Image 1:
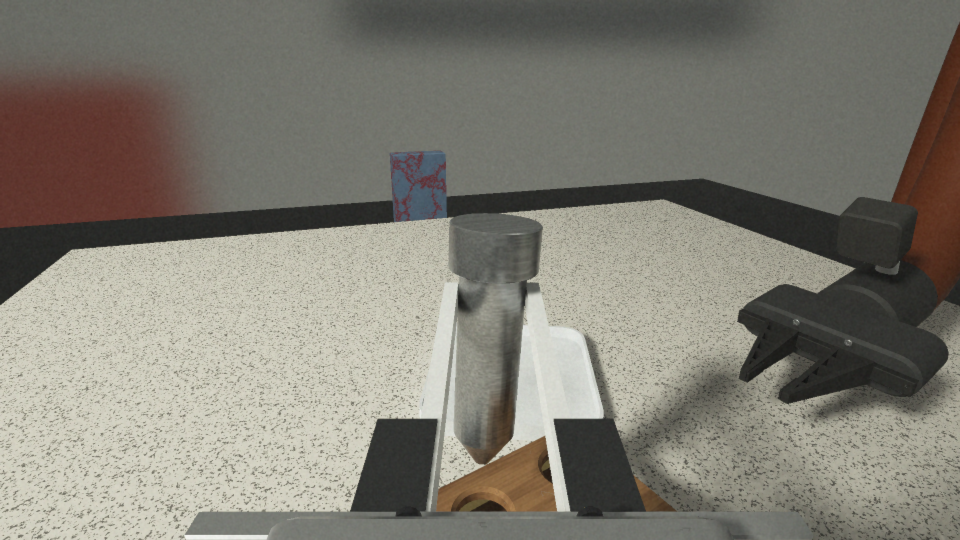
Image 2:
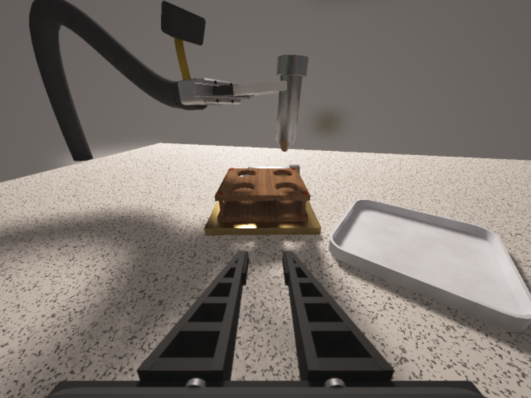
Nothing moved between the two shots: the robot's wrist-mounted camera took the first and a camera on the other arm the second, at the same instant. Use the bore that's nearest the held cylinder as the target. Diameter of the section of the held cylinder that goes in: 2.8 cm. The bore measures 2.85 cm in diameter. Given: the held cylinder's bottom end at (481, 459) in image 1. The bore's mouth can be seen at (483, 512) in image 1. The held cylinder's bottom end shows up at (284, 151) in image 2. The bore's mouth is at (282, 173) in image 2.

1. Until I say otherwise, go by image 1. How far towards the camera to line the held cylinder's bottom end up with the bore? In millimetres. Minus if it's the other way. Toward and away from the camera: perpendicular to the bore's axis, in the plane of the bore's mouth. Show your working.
Image 1: bottom at (481, 459), bore at (483, 512)
Image 2: bottom at (284, 151), bore at (282, 173)
Let g be the gap along the axis, d the offset away from image 1's camera, and s the offset to the right in image 1
s ≈ -1.0 mm
In image 1 it looks 22.4 mm out along the axis: 0.65 g + 0.76 d = 22.4
In image 2 it looks 32.5 mm out along the axis: 0.95 g - 0.15 d - 0.28 s = 32.5
Solving: g = 34.0 mm, d = 0.4 mm
=> 0.4
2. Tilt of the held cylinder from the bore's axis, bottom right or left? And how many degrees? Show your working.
Bottom at (481, 459)
50 mm back along its center line: (487, 365)
If it were straight, that would be at (483, 370)
The difference has a component of 4.4 px right
At about 2.3 px/mm, that's 4.4 / 2.3 = 1.9 mm
Its top leans asin(1.9 / 50) = 2° that way, so its bottom points left
=> Left, 2°
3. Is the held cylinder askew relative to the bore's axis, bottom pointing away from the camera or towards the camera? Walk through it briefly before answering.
If it were straight, the held cylinder would be seen about 46° from end-on
It's seen about 50° from end-on
Its top leans 50 - 46 = 4° away from the camera, so its bottom points towards the camera
=> Towards
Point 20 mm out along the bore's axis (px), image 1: (483, 482)
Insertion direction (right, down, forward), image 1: [-0.01, 0.92, 0.39]
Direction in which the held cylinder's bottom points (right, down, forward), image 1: [-0.05, 0.95, 0.31]
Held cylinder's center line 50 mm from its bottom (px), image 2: (287, 114)
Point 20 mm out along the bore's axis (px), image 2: (283, 160)
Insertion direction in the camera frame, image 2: [0.00, 0.90, 0.44]
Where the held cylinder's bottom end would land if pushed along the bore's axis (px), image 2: (283, 172)
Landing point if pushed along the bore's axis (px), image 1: (481, 511)
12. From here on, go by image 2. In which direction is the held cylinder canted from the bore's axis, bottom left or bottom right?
Left
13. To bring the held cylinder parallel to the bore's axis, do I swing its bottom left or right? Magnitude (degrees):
Right, 3°
